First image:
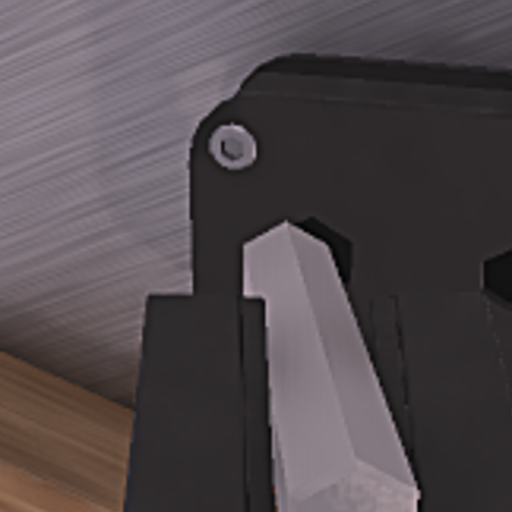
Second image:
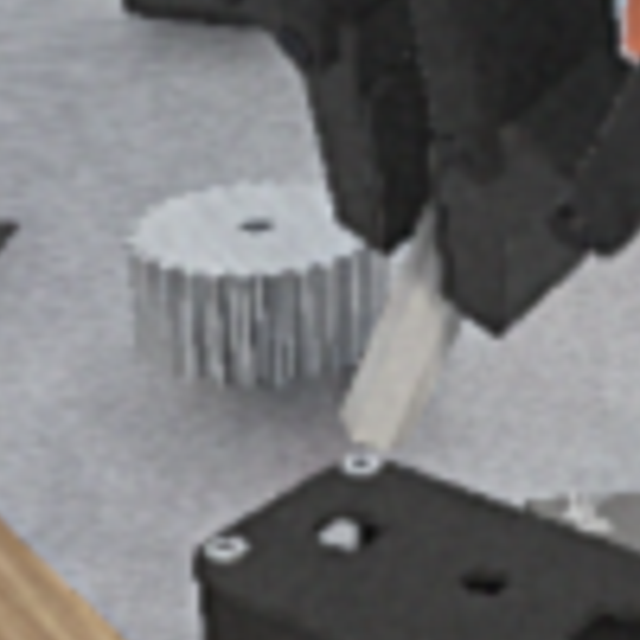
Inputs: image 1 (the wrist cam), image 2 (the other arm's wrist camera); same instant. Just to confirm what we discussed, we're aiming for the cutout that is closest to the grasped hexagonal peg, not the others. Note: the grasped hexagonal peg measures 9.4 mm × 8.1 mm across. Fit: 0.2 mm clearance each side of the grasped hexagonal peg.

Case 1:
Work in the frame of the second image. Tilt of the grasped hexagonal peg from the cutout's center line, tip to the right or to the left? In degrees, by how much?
Left, 20.3 deg
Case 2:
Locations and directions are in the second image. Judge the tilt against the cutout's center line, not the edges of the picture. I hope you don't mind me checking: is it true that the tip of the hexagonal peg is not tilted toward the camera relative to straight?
Yes
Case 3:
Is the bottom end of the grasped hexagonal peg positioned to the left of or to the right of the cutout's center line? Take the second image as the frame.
Right
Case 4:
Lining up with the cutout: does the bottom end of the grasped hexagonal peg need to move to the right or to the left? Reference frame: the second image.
Left
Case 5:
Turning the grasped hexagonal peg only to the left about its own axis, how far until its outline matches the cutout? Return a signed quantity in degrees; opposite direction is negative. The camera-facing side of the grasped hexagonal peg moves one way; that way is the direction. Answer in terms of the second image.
-0.6
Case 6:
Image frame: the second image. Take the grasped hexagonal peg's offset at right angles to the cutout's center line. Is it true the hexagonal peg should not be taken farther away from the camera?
Yes
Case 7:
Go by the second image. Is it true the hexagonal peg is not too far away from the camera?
No
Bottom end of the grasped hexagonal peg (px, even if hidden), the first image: x=284, y=266
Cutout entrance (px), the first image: x=312, y=259
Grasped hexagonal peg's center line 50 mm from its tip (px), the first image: x=336, y=464
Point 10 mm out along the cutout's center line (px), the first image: x=286, y=297
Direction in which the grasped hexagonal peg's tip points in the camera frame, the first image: [0.00, -0.25, 0.97]
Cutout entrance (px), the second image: x=351, y=528
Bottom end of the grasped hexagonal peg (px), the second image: x=373, y=432
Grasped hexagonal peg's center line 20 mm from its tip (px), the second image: x=428, y=303
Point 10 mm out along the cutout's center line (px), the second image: x=348, y=459
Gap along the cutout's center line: 12.2 mm
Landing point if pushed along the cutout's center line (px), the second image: x=375, y=515
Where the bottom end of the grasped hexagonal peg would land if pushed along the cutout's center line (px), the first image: x=316, y=221
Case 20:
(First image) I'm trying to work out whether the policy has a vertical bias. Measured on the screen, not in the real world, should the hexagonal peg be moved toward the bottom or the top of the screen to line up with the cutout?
Bottom
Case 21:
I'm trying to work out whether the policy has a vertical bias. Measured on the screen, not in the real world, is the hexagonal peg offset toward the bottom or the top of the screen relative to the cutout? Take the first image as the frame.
Top
